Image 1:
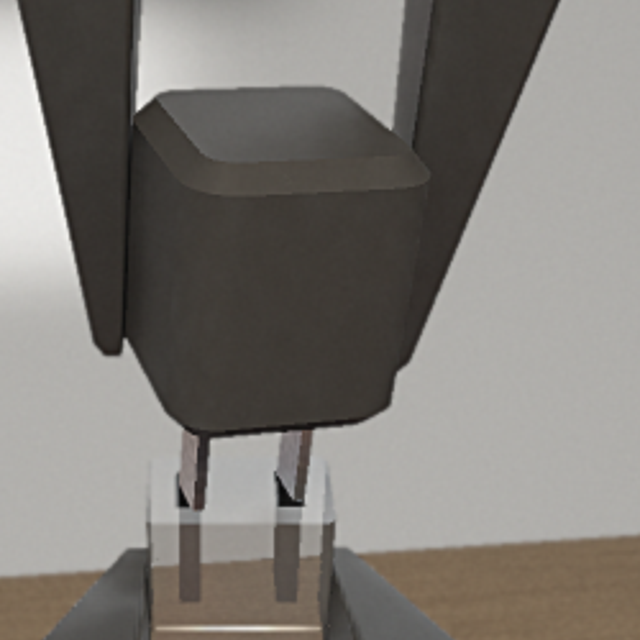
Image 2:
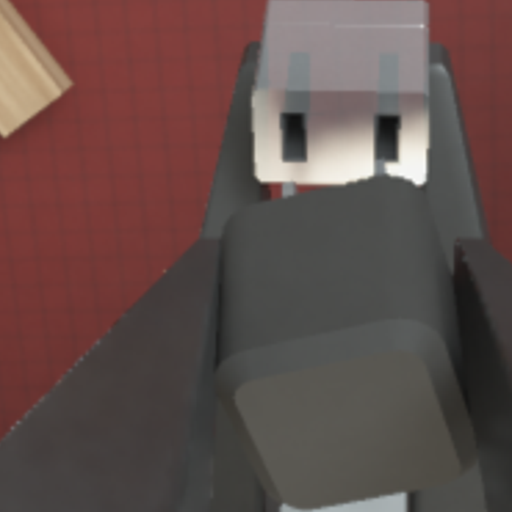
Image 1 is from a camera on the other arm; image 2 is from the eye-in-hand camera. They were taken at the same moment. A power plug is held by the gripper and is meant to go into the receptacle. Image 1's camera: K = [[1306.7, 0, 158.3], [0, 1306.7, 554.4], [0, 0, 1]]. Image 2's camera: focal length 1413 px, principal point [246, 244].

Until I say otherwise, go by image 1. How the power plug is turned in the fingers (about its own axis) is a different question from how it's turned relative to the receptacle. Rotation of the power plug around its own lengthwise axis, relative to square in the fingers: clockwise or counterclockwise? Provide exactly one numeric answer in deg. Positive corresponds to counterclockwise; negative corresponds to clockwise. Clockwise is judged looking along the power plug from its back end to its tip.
17

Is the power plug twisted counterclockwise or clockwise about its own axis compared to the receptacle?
counterclockwise

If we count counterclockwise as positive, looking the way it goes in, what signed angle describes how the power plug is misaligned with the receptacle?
16°

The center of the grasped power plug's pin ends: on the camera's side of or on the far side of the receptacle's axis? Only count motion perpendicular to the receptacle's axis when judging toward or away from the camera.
camera's side

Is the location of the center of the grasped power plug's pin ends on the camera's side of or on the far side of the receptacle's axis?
camera's side

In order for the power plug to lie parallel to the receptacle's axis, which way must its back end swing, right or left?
left

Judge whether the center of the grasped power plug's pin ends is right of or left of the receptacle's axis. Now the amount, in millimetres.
right, 0.2 mm
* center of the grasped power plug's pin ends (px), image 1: [241, 493]
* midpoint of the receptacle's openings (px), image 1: [239, 489]
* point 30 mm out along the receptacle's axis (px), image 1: [243, 268]
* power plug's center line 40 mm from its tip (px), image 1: [273, 174]
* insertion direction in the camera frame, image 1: [0.02, 0.81, 0.58]
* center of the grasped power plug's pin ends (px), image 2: [339, 186]
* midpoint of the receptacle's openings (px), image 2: [340, 138]
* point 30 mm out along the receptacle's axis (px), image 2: [330, 285]
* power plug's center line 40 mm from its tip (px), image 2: [348, 398]
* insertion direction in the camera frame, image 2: [0.09, -0.65, 0.76]
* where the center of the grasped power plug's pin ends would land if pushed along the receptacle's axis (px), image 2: [340, 172]
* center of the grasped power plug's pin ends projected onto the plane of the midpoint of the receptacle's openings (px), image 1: [240, 514]
